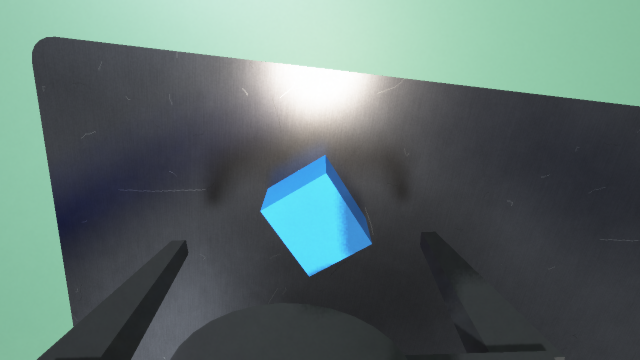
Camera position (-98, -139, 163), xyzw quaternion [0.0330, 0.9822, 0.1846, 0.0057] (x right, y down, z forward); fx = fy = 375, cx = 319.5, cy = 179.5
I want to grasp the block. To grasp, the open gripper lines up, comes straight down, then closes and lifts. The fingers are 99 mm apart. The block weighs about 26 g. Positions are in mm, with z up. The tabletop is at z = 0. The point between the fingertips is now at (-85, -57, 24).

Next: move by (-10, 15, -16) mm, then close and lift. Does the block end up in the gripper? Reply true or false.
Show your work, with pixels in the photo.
Open fingertips: (224, 254) and (432, 247)
Their height above the table: 8 mm
Way in: clear.
The fingers overlap it by 16 mm from their tips.
They meet a corner or a slope.
That's too steep for friction to hold.
Answer: false
